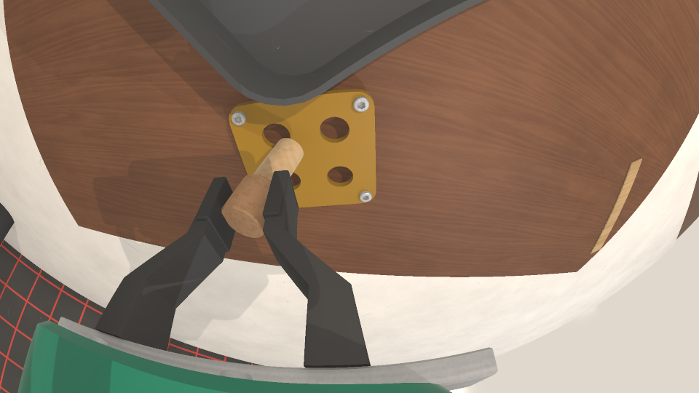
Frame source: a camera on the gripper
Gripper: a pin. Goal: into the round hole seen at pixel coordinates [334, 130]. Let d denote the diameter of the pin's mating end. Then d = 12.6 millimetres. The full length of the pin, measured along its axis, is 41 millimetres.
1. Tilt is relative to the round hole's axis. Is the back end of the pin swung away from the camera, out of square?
Yes
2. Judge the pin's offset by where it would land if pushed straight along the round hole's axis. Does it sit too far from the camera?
Yes.
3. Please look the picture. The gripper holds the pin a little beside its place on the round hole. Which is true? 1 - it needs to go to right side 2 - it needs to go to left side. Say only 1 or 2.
1
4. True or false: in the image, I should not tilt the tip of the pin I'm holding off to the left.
False
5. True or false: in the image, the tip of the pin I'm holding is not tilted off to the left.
True
